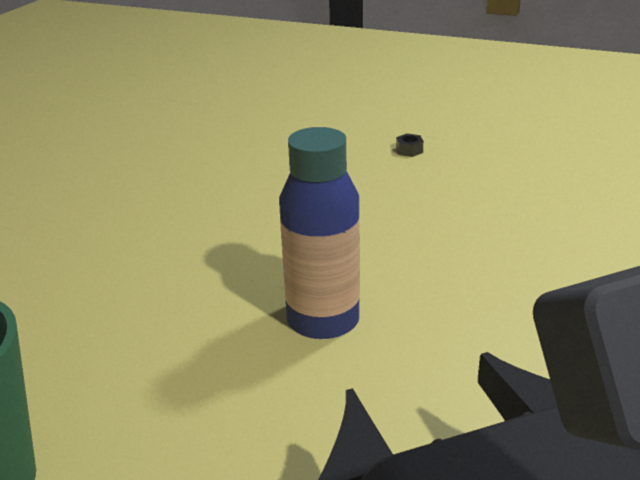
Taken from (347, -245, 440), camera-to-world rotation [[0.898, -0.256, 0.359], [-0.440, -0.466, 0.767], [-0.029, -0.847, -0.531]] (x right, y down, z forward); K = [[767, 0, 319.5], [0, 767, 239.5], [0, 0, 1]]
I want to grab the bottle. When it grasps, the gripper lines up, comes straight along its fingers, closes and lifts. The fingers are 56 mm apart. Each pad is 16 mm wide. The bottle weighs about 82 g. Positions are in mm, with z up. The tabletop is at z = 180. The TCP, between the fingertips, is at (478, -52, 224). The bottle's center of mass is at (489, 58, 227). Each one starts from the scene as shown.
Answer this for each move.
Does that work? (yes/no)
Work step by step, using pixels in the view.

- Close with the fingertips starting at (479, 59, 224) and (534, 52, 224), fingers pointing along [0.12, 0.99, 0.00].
Open fingertips: (302, 252) and (401, 231)
Their height above the table: 44 mm
Way in: a finger hits the bottle at (310, 257).
Answer: no

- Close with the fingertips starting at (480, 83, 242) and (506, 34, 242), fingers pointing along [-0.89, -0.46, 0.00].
Open fingertips: (284, 202) and (373, 233)
Their height above the table: 62 mm
Way in: clear.
The fingers overlap it by 16 mm from their tips.
Width at the pads: 38 mm
Once gripped, the pads press on it about 15° from head-on.
Weight: about 82 g
Center of mass: (320, 243)
The pads can hold that.
Answer: yes

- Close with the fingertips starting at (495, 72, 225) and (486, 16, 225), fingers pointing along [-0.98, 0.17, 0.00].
Open fingertips: (320, 232) and (353, 290)
Their height above the table: 45 mm
Way in: a finger hits the bottle at (337, 239).
Answer: no

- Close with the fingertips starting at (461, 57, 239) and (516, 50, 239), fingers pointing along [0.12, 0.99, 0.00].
Open fingertips: (270, 238) and (374, 217)
Their height above the table: 59 mm
Way in: clear.
The fingers overlap it by 15 mm from their tips.
Width at the pads: 38 mm
Once gripped, the pads press on it about 10° from head-on.
Weight: about 82 g
Center of mass: (320, 243)
The pads can hold that.
Answer: yes

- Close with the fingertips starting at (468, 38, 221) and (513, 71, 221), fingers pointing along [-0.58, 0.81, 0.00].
Open fingertips: (300, 283) and (350, 230)
Their height above the table: 41 mm
Way in: clear.
The fingers overlap it by 16 mm from their tips.
Width at the pads: 38 mm
Once gripped, the pads press on it about 10° from head-on.
Weight: about 82 g
Center of mass: (320, 243)
The pads can hold that.
Answer: yes

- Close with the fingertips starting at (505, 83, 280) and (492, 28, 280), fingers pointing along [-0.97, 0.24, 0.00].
Open fingertips: (324, 125) and (351, 173)
Their height above the table: 100 mm
Way in: clear.
The fingers overlap it by 4 mm from their tips.
They meet a corner or a slope.
That's too steep for friction to hold.
Answer: no
